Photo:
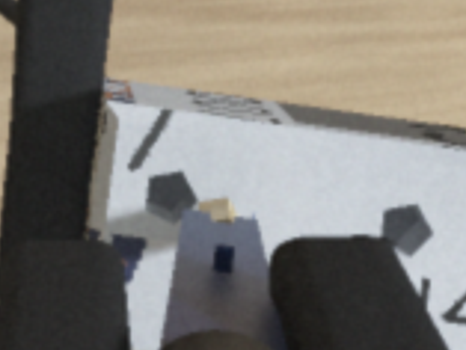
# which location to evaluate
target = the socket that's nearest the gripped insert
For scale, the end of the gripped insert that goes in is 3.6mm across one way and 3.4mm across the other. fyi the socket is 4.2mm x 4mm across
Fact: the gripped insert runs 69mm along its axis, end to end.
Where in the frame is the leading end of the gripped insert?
[218, 218]

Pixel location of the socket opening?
[169, 196]

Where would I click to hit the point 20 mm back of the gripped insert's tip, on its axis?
[219, 285]

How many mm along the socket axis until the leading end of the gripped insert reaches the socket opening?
Hard to tell from nearly end-on: roughly 0 to 4 mm. A look from the side would help.

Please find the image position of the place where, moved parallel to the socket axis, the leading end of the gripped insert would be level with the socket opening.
[215, 213]

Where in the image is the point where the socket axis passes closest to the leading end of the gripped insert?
[171, 202]

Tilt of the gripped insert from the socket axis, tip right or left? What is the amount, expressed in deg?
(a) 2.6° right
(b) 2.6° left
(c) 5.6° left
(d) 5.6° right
d

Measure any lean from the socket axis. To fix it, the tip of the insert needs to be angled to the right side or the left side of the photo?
It needs to be angled to the left side.

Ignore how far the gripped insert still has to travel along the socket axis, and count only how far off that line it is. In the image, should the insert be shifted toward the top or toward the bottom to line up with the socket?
Toward the top

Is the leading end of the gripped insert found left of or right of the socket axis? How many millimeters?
3.5 mm right

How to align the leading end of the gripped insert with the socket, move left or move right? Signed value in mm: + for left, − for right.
+3.5

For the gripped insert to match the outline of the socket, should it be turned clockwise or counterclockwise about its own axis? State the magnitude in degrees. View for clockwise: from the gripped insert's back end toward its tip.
0.8° clockwise

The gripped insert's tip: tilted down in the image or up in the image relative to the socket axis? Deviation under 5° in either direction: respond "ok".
ok
